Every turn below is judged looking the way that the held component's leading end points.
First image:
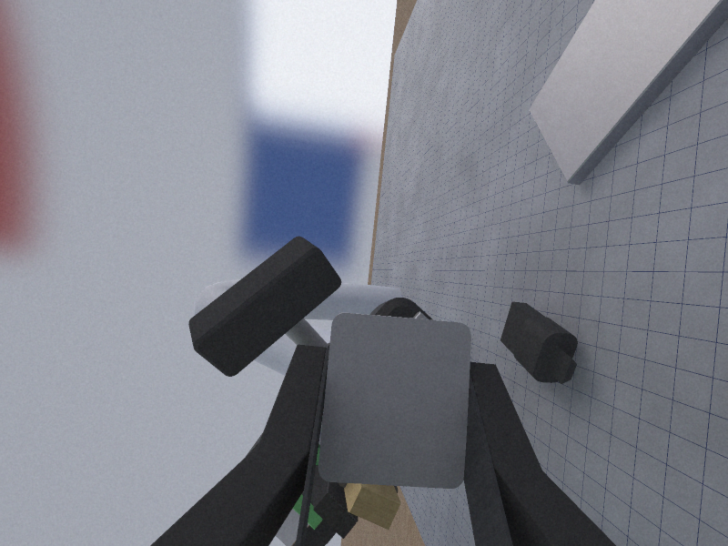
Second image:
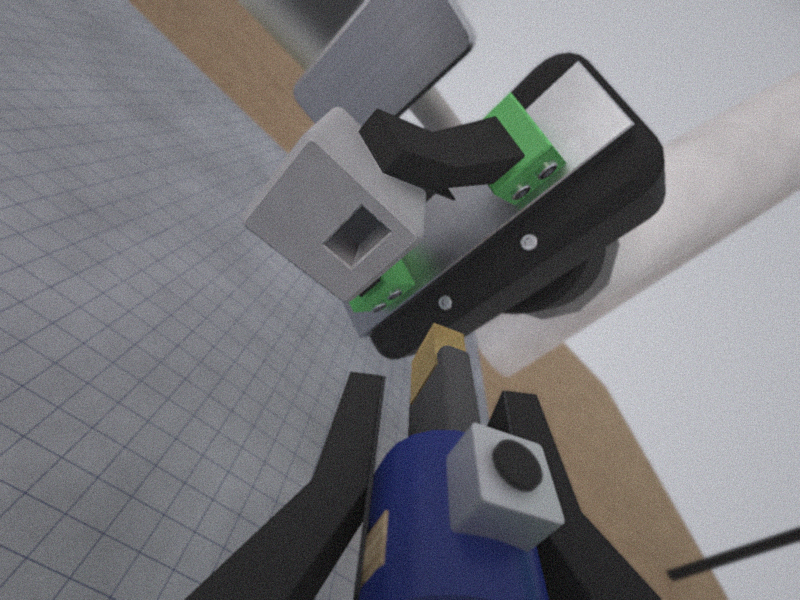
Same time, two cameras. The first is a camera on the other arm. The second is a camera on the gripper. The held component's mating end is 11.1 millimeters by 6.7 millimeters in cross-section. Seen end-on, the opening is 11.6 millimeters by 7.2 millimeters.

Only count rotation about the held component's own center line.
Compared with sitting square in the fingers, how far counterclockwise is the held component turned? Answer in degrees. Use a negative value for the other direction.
-16
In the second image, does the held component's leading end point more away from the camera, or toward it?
Away
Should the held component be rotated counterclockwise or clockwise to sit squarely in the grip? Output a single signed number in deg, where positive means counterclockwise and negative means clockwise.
16
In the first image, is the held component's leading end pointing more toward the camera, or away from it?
Toward
